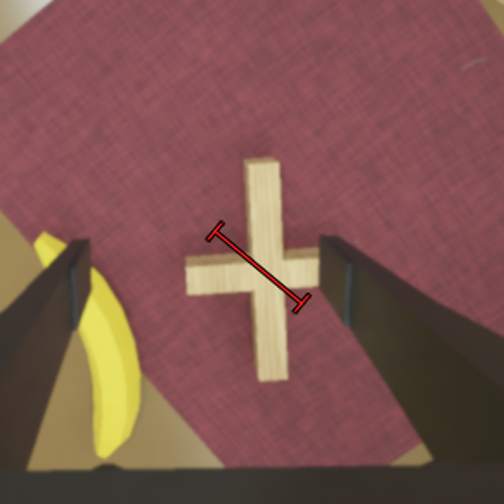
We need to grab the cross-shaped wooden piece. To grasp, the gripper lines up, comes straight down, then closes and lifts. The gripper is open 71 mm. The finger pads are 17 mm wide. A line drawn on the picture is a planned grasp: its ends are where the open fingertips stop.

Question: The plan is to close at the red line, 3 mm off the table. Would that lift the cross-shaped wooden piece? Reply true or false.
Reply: true
